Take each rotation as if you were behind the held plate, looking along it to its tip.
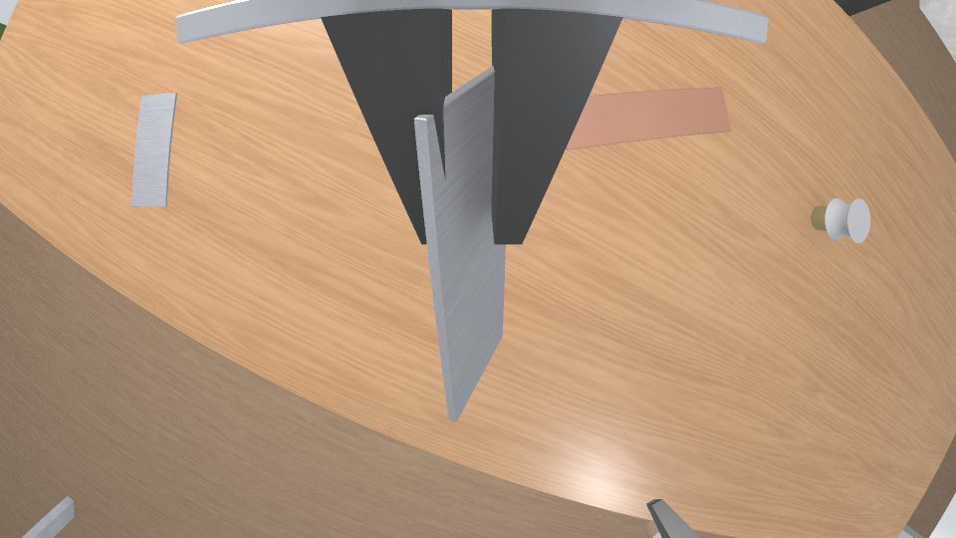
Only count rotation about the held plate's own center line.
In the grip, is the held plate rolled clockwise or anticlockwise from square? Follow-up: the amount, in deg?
24° clockwise

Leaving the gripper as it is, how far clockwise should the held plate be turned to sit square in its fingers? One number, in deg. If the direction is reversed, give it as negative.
-24
